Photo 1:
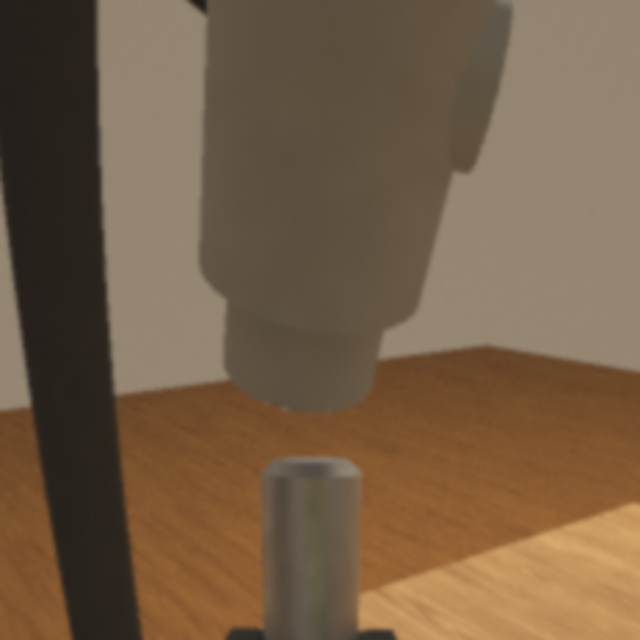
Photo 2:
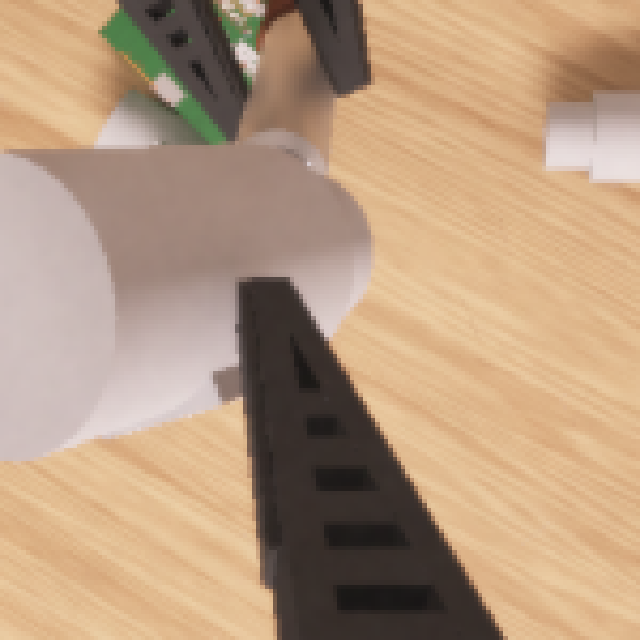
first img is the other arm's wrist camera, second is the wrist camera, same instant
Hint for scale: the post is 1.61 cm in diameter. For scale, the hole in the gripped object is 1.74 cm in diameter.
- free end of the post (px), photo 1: (311, 460)
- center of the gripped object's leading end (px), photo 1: (298, 369)
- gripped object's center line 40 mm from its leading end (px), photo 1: (339, 87)
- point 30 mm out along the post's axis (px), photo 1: (310, 257)
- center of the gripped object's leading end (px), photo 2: (300, 249)
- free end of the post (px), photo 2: (276, 180)
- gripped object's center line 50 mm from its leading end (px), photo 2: (103, 286)
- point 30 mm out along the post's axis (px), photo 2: (256, 280)
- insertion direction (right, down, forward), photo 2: [0.20, -0.50, 0.84]
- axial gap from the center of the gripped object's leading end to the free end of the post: 0.014 m
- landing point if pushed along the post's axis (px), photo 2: (307, 204)
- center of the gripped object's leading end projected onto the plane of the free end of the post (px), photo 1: (299, 457)
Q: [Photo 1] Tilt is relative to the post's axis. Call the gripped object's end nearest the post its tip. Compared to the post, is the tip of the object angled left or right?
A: Left.
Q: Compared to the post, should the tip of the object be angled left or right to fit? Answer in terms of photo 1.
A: Right.
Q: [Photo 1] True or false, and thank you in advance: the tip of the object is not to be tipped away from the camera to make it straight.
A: True
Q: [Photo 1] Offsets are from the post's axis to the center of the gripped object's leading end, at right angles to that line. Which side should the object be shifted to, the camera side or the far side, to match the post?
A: The camera side, 6 mm.
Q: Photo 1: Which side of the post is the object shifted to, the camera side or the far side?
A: The far side, 6 mm.
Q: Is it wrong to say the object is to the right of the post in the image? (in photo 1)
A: Yes
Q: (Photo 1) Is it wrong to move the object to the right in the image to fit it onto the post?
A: No
